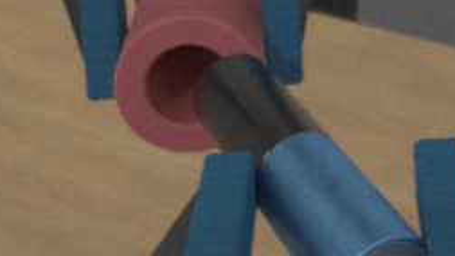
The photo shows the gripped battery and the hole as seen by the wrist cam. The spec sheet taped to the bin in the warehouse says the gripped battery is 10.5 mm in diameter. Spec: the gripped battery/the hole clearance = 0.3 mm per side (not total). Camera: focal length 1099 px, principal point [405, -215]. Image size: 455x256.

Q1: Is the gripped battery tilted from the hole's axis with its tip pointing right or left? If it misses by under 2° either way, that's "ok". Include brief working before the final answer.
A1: Tip at [232, 92]
30 mm back along its center line: [327, 213]
If it were straight, that would be at [217, 235]
The difference has a component of 107.0 px right
At about 10.02 px/mm, that's 107.0 / 10.02 = 10.7 mm
Its back end leans asin(10.7 / 30) = 21° that way, so its tip points left
=> left

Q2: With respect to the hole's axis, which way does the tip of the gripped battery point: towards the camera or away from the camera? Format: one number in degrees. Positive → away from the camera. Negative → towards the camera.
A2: 4

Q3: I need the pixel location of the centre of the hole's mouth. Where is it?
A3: [188, 86]

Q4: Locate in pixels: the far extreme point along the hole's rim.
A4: [183, 125]

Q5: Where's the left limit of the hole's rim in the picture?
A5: [145, 81]

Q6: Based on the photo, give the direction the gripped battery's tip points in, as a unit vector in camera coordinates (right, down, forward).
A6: [-0.46, -0.17, 0.87]

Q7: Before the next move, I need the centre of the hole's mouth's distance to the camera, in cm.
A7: 14.8 cm

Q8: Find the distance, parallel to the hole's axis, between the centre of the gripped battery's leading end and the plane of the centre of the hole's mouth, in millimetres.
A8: 3.6 mm

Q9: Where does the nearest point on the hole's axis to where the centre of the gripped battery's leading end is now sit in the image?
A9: [186, 99]

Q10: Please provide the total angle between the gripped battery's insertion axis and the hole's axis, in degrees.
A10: 21
